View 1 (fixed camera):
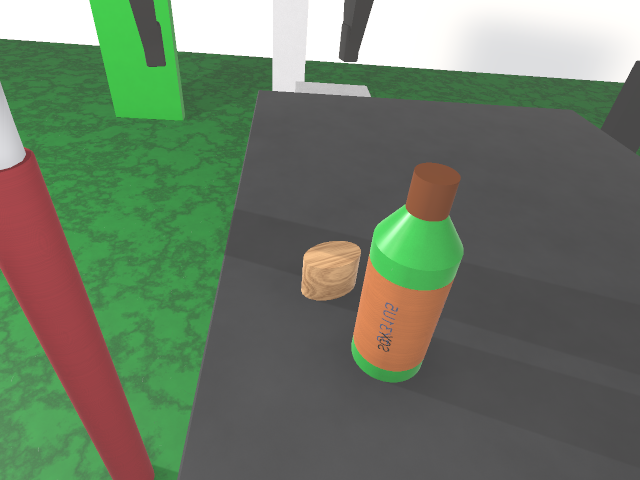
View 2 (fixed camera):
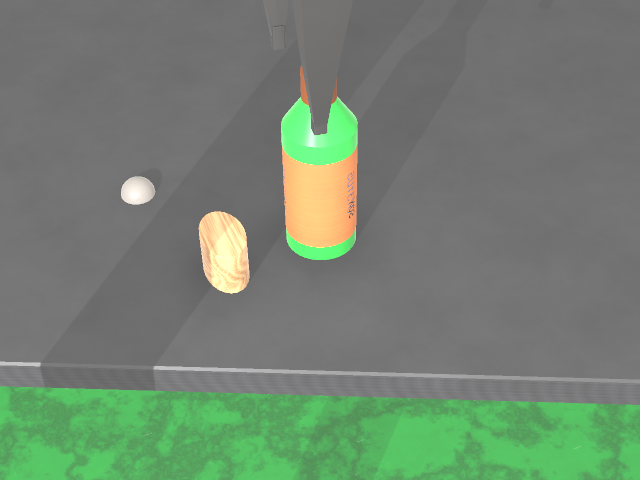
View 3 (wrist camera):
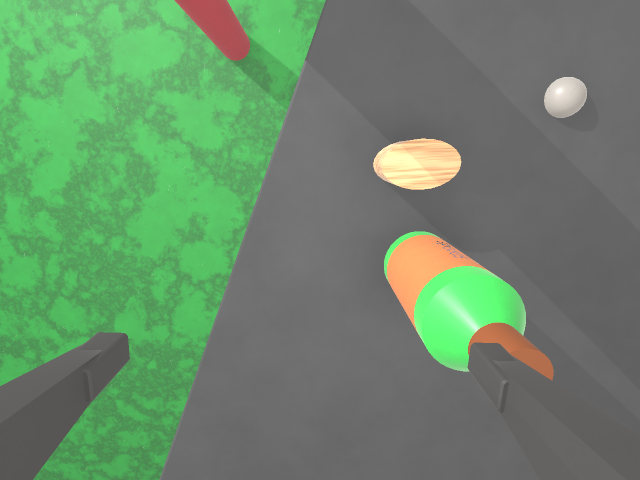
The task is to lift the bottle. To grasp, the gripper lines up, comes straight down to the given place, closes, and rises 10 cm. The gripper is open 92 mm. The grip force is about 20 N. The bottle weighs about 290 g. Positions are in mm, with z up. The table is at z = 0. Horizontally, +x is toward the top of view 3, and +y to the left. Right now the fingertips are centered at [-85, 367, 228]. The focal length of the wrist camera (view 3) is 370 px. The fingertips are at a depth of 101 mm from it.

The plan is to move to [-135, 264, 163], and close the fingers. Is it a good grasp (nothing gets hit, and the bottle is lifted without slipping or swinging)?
Yes

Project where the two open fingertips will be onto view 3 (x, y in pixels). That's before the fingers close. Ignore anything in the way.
[427, 371] and [617, 376]

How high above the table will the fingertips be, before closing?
163 mm

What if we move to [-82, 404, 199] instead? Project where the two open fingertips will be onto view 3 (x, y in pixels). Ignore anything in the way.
[61, 296] and [330, 304]

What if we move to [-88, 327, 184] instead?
[289, 294] and [522, 301]
